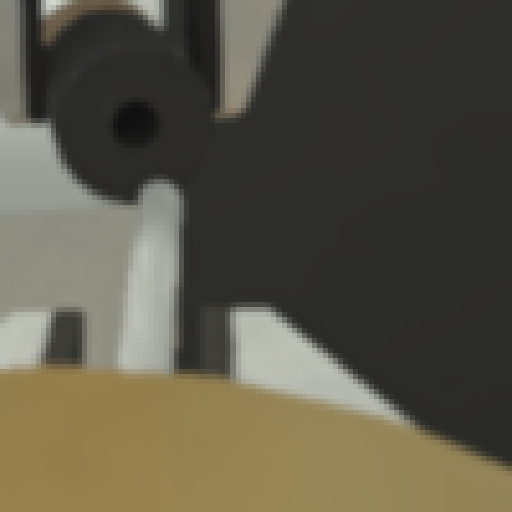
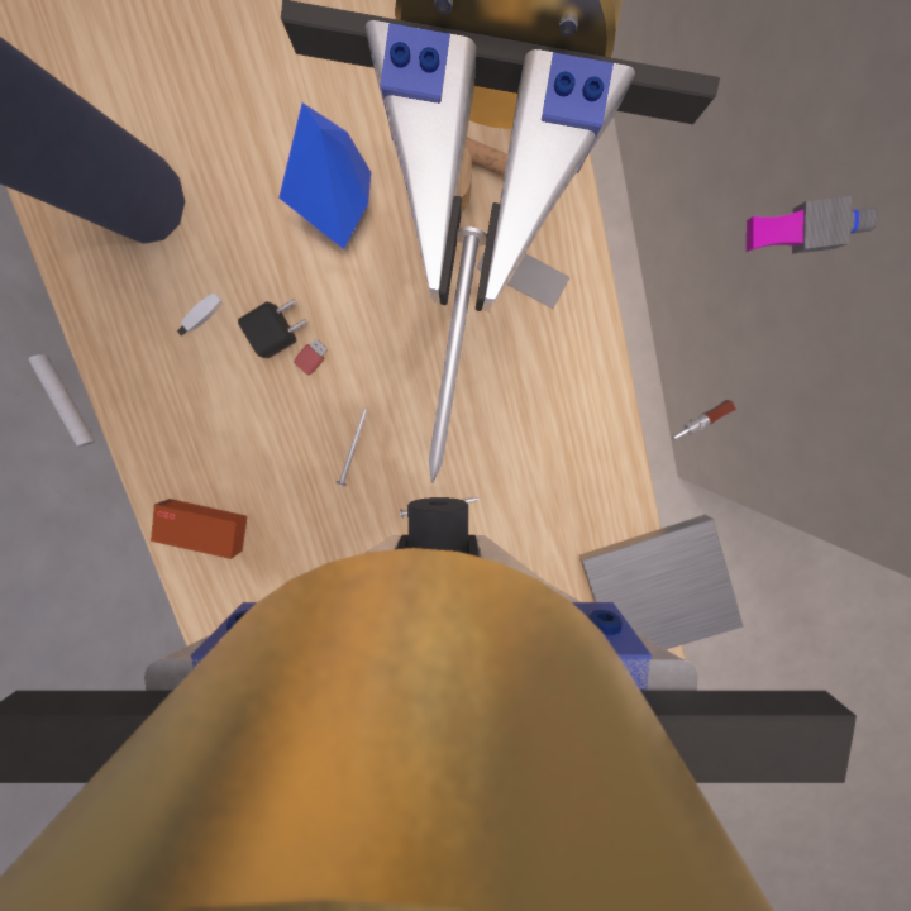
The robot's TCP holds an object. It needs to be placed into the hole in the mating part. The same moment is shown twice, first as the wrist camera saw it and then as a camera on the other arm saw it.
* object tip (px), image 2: (432, 482)
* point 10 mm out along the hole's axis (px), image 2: (438, 471)
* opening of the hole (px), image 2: (438, 503)
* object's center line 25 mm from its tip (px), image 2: (444, 406)

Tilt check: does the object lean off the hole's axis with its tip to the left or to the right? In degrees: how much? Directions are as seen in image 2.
left, 9.4°

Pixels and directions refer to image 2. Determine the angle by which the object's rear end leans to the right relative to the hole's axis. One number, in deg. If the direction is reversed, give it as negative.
9.4
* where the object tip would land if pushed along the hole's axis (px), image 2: (432, 499)
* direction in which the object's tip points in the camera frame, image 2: [-0.16, 0.98, 0.08]

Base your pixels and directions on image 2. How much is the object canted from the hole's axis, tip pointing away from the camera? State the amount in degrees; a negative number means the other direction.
-1.3
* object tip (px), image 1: (161, 184)
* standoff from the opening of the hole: 5.4 mm
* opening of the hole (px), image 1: (135, 124)
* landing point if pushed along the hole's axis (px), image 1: (155, 172)
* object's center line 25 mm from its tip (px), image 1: (155, 255)

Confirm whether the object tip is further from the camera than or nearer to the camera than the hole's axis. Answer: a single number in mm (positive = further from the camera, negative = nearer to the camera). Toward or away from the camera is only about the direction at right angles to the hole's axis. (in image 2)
5.9

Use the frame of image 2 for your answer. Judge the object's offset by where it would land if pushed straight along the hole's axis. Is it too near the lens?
No
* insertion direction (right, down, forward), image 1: [-0.16, -0.11, 0.98]

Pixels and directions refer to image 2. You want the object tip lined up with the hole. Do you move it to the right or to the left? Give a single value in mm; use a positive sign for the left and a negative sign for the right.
-1.9

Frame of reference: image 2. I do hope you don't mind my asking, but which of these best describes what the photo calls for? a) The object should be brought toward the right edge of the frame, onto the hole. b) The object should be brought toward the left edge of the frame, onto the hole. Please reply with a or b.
a
